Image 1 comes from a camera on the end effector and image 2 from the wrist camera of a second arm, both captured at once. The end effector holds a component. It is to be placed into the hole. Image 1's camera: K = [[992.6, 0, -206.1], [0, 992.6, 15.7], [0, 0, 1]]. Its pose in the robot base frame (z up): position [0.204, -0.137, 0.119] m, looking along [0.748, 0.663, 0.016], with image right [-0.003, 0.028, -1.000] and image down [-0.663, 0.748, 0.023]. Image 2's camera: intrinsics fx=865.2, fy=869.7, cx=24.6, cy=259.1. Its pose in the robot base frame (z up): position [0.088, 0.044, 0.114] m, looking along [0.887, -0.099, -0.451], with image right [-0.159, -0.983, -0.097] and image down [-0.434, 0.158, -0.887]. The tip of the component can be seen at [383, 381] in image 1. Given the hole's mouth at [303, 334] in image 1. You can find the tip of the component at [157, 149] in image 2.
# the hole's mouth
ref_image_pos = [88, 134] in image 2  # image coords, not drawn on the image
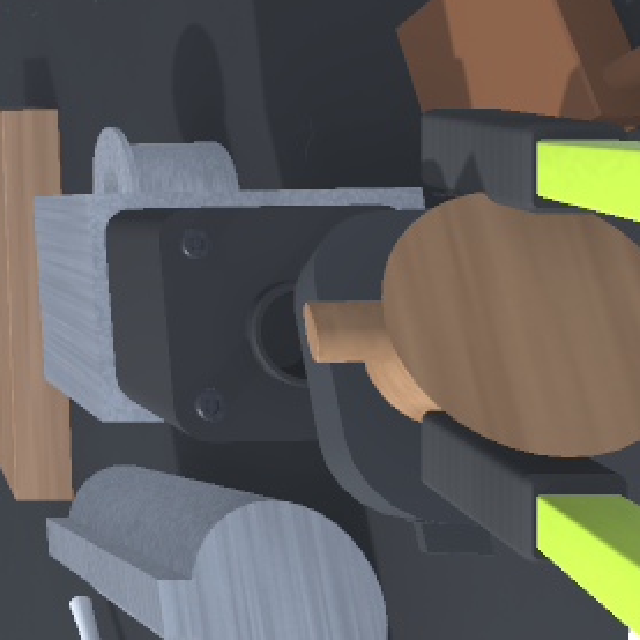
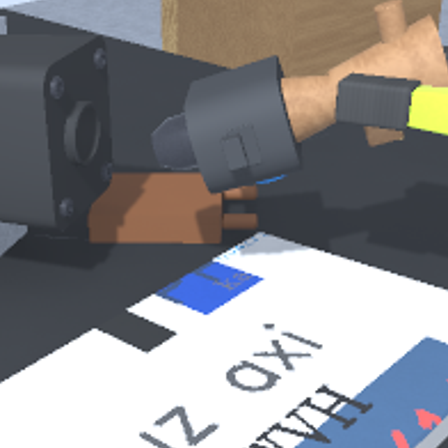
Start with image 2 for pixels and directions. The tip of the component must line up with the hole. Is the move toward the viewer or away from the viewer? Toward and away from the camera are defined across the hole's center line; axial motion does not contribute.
Away
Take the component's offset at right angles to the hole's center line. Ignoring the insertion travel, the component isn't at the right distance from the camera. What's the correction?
Move it farther from the camera.
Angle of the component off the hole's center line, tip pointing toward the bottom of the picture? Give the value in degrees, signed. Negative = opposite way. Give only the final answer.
21
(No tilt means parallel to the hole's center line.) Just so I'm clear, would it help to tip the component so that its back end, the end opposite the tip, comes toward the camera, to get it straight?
Yes
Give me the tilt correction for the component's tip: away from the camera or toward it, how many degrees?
Away from the camera, 7°
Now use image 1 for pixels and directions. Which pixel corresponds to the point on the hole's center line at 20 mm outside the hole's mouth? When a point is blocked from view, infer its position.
[375, 352]
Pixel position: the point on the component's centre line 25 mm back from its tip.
[426, 362]
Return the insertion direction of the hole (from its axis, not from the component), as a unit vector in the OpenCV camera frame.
[0.02, 0.19, 0.98]
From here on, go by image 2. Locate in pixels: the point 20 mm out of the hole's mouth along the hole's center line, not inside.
[166, 140]
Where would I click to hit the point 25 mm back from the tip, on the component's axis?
[266, 117]
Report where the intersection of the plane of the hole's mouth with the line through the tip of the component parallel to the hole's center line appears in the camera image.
[81, 143]
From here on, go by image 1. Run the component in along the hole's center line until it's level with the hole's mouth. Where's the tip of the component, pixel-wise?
[312, 360]
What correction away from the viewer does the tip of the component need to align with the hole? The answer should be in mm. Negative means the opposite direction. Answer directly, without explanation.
-2
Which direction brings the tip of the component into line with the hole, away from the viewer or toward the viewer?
Toward
